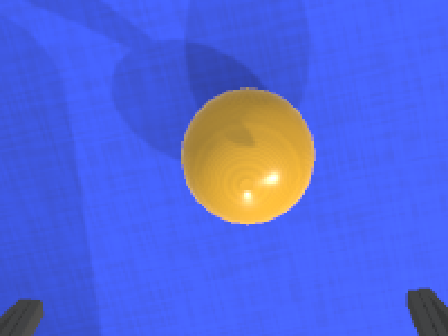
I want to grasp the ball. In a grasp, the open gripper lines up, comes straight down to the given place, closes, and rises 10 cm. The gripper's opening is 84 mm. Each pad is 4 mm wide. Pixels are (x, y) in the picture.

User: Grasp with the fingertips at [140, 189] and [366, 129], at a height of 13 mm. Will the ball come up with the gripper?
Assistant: Yes.
